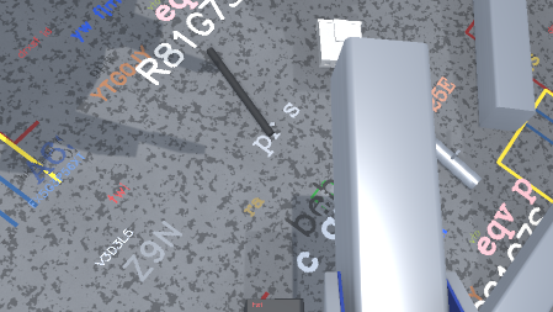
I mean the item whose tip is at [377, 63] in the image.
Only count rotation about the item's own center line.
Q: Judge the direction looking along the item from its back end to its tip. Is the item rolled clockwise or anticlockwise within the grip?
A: Clockwise
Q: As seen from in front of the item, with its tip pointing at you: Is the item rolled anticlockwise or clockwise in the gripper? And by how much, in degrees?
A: 10 degrees anticlockwise
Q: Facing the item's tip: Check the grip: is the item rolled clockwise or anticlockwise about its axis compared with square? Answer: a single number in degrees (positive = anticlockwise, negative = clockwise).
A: +10
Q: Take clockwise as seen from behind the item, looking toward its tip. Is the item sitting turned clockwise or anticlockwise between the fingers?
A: Clockwise
